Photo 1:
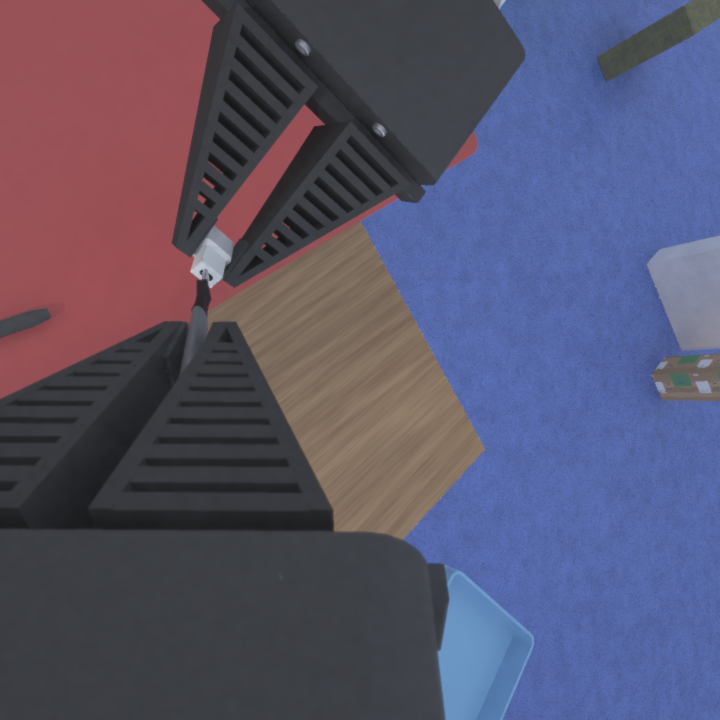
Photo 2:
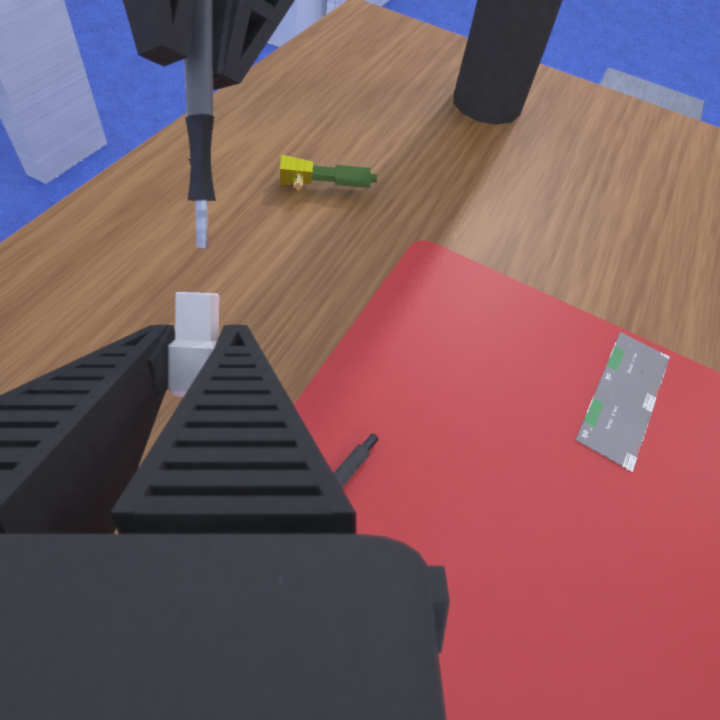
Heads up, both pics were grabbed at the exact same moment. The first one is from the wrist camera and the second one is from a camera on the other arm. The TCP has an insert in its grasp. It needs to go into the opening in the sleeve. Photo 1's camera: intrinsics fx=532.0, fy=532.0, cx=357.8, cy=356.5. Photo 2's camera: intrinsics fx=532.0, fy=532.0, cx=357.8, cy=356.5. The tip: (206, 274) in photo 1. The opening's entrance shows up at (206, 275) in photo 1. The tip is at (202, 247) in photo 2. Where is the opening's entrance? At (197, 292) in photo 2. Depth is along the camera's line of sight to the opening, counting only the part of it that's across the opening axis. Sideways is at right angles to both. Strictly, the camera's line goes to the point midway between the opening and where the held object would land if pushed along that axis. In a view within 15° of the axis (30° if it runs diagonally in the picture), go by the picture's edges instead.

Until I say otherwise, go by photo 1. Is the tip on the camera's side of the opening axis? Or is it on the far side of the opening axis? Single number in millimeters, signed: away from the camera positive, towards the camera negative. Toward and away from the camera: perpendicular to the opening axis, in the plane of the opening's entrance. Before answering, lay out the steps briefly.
Photo 1: tip at (206, 274), opening at (206, 275)
Photo 2: tip at (202, 247), opening at (197, 292)
Let g be the gap along the axis, d the offset away from photo 1's camera, and s the offset to the right in photo 1
s ≈ -0.1 mm
In photo 1 it looks -0.2 mm out along the axis: 0.54 g + 0.84 d = -0.2
In photo 2 it looks 9.8 mm out along the axis: 1.0 g = 9.8
Solving: g = 9.8 mm, d = -6.5 mm
Final answer: -6.5

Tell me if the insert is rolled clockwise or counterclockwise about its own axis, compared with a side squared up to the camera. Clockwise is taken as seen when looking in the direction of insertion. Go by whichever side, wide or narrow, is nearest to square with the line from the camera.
Counterclockwise

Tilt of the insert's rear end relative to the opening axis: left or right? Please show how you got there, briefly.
Tip at (206, 274)
30 mm back along its center line: (198, 326)
If it were straight, that would be at (190, 335)
The difference has a component of 6.1 px right
At about 4.16 px/mm, that's 6.1 / 4.16 = 1.5 mm
Its rear end leans asin(1.5 / 30) = 3° that way, so its tip points left
Final answer: Right

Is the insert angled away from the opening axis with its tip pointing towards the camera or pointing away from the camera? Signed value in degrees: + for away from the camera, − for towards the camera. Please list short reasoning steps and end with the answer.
If it were straight, the insert would be seen about 32° from end-on
It's seen about 26° from end-on
Its rear end leans 32 - 26 = 6° towards the camera, so its tip points away from the camera
Final answer: 6

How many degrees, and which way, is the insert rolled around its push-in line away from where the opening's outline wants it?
39° clockwise.

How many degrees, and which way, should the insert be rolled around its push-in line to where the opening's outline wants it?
39° counterclockwise.
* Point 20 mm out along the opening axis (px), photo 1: (196, 311)
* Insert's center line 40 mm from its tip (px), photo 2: (197, 46)
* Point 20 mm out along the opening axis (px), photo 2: (198, 204)
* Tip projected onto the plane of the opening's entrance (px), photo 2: (202, 292)
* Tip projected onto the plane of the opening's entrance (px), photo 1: (210, 258)

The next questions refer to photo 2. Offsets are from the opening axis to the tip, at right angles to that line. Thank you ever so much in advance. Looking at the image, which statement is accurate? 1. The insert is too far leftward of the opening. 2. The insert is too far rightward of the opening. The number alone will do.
2
